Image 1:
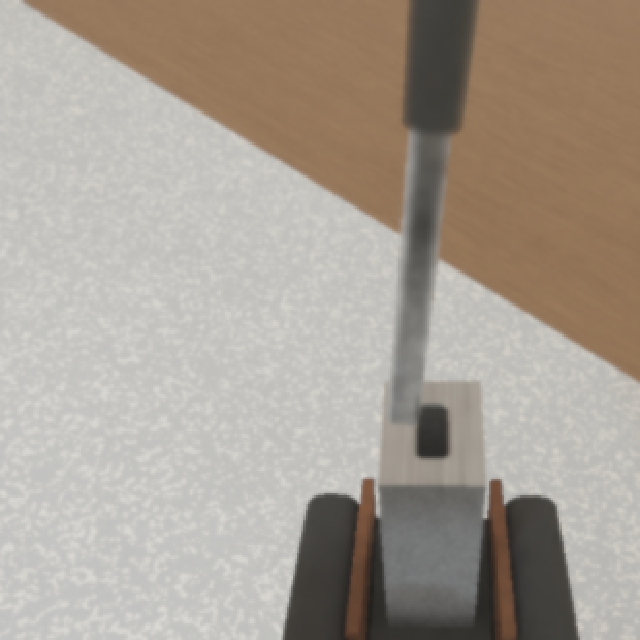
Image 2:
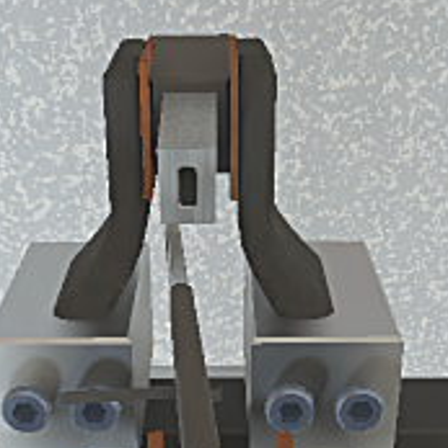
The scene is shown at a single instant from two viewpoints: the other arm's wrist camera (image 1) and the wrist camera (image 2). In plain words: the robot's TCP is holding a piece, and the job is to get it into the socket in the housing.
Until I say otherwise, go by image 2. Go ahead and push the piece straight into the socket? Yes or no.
No. Swing the piece's rear end 5° left and 3° away from the camera, pivoting on its tip. Shift the piece 1 mm right and 3 mm toward the camera. Then slide it straight in.

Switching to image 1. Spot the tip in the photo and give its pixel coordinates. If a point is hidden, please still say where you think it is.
(404,398)

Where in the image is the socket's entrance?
(432,430)

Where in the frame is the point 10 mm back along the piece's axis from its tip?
(422,201)

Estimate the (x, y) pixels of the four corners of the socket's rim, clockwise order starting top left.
(417,403), (448,403), (448,458), (415,457)

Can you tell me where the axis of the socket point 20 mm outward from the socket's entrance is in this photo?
(436,40)

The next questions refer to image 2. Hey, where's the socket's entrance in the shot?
(187,187)

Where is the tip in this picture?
(172,240)

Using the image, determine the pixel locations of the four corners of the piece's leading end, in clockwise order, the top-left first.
(164,222), (179,221), (180,258), (165,259)

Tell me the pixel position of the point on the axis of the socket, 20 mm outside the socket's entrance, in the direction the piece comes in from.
(181,293)

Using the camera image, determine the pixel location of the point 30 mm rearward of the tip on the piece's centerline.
(195,420)

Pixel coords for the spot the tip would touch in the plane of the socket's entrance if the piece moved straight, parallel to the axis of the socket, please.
(174,215)

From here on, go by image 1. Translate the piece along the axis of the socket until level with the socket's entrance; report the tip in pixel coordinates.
(406,471)

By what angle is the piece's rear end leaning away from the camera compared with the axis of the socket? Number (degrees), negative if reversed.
3

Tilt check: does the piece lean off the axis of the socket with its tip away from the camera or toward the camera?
toward

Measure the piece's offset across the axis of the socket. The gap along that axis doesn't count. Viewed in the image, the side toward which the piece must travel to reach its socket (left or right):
Right
